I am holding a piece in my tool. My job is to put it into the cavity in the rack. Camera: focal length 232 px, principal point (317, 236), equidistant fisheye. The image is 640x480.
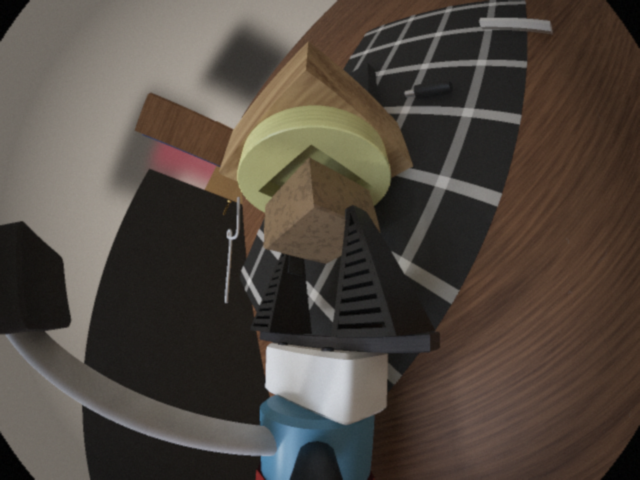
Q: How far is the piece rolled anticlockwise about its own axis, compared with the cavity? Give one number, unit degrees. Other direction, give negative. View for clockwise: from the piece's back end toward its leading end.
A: 4
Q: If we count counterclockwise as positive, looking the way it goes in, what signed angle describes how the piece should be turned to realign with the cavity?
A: -4°
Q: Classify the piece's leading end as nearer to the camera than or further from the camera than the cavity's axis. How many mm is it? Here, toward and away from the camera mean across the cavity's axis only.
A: 2.0 mm further
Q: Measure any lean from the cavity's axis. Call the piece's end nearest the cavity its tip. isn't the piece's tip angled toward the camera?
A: no
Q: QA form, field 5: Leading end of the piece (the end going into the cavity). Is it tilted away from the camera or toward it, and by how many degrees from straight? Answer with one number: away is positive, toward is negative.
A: 5°
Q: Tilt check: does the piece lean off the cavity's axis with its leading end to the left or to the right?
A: Left
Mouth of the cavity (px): (315, 188)
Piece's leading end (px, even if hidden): (316, 195)
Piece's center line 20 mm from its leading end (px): (319, 224)
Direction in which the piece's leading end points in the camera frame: [-0.09, -0.86, 0.50]
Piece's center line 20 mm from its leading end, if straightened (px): (316, 226)
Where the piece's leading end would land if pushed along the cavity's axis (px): (316, 190)
